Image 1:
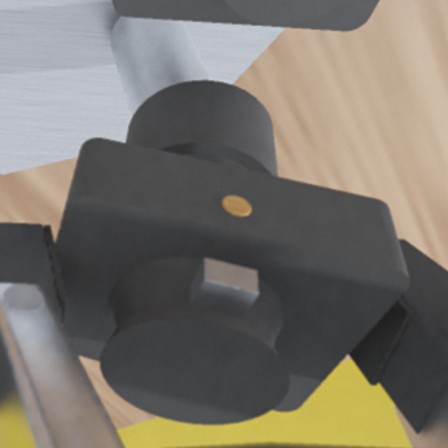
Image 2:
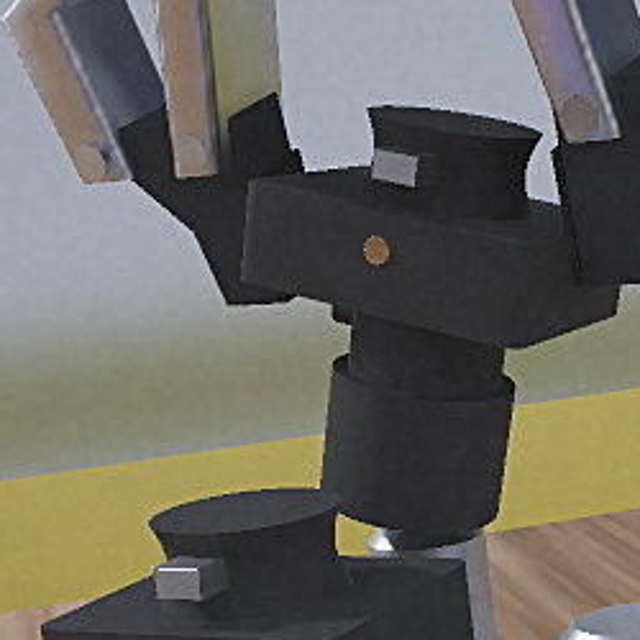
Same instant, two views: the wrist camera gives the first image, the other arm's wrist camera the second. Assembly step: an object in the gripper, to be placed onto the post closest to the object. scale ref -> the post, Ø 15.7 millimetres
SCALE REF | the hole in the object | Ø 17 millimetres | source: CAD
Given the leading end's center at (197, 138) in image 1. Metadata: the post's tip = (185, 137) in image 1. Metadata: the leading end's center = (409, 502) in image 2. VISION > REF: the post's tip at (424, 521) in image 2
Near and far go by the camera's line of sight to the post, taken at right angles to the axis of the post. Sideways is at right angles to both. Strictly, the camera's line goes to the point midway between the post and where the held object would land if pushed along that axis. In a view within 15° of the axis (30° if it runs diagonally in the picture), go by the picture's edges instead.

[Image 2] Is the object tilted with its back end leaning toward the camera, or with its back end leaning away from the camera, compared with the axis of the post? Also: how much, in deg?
Toward, 7.4°
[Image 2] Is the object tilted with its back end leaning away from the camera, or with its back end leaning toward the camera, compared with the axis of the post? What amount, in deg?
Toward, 7.4°
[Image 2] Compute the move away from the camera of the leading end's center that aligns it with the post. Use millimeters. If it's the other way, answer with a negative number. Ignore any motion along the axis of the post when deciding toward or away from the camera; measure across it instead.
1.8
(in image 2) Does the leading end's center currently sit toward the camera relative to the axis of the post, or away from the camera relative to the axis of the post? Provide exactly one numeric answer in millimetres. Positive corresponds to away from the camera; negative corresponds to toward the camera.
-1.8
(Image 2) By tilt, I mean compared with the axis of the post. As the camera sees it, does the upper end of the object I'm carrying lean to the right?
Yes
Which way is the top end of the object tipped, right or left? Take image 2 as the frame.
It's tipped right.
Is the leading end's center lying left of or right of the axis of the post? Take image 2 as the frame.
Left
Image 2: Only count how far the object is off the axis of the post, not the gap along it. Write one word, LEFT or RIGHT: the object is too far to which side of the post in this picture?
LEFT
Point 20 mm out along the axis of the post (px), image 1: (214, 216)
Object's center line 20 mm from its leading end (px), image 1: (194, 215)
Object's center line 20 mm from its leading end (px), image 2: (427, 355)
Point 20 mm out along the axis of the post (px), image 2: (406, 372)
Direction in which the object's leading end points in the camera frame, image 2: [-0.15, 0.92, 0.36]
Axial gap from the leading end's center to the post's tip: 3.1 mm
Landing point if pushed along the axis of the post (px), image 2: (412, 525)
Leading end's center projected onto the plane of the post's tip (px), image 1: (192, 127)
